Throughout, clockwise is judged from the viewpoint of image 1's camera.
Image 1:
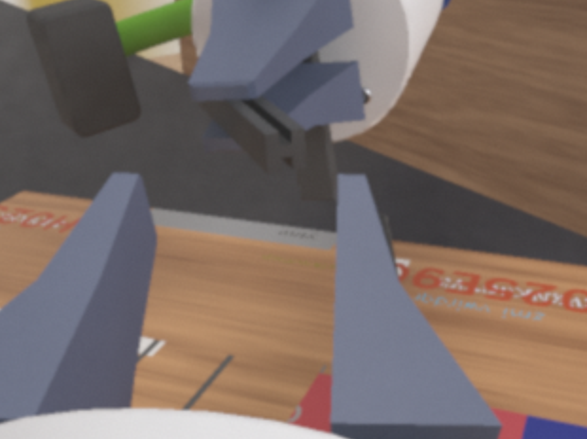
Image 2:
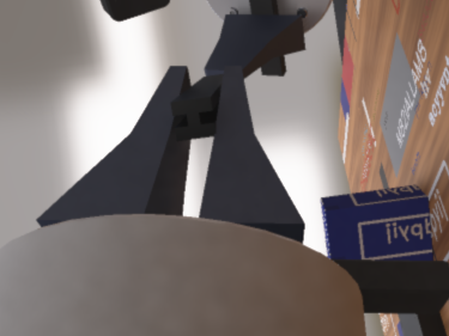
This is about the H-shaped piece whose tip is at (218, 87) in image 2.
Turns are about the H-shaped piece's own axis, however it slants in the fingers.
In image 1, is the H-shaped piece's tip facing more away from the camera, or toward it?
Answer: toward
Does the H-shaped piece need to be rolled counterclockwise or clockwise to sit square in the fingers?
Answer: counterclockwise
